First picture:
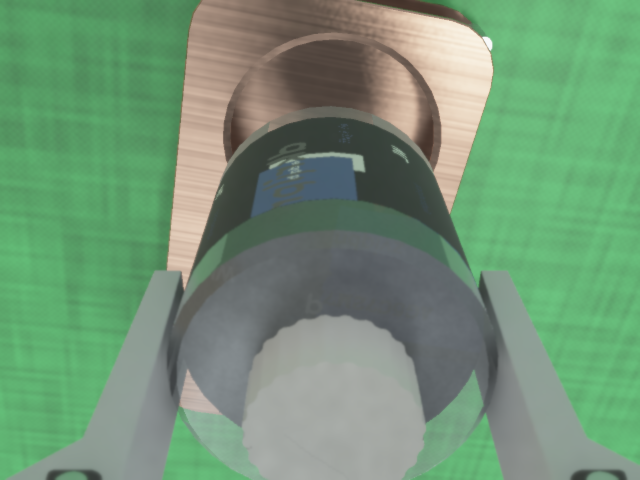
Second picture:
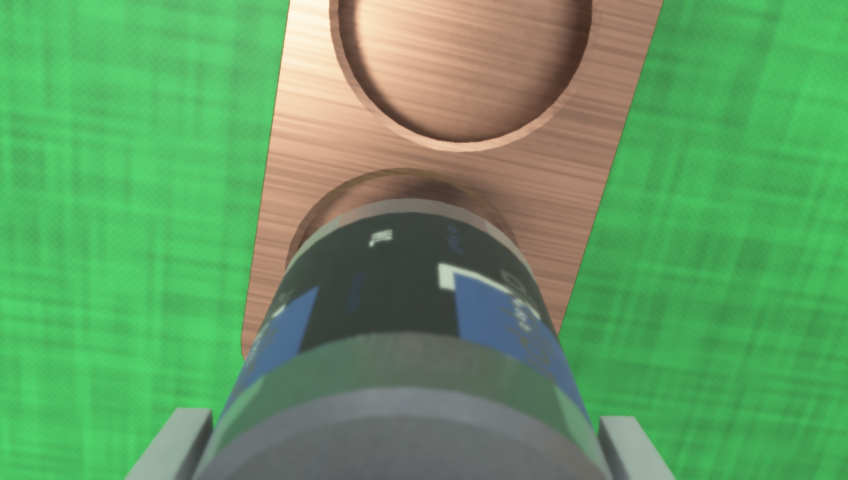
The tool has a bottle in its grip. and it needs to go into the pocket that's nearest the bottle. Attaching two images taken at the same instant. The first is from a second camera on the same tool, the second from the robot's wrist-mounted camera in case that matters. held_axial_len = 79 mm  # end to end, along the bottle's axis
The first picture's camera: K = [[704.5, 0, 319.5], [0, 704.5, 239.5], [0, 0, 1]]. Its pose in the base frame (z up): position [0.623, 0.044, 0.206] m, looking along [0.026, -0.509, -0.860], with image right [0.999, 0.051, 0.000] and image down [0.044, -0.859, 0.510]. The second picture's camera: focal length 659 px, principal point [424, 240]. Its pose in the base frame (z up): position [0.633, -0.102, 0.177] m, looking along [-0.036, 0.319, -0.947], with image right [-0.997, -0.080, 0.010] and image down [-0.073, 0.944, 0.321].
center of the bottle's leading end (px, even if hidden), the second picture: [409, 320]
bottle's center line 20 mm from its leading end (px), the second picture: [408, 372]
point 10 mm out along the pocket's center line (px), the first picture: [332, 157]
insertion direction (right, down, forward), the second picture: [-0.01, -0.32, 0.95]
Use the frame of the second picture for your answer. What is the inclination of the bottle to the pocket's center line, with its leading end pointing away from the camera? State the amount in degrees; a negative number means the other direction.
-3.1
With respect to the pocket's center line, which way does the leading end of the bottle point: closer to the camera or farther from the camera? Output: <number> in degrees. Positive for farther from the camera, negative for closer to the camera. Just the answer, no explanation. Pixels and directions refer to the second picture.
-3.1
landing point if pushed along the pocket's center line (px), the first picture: [327, 159]
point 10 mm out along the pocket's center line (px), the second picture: [404, 301]
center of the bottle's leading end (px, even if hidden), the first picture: [328, 212]
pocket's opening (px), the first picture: [332, 142]
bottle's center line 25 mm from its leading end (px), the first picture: [329, 260]
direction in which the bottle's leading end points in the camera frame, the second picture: [-0.01, -0.37, 0.93]
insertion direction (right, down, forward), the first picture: [0.00, -0.51, 0.86]
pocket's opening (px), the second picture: [404, 285]
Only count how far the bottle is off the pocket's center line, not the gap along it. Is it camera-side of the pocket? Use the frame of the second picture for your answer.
Yes.
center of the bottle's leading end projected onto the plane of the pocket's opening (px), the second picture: [410, 266]
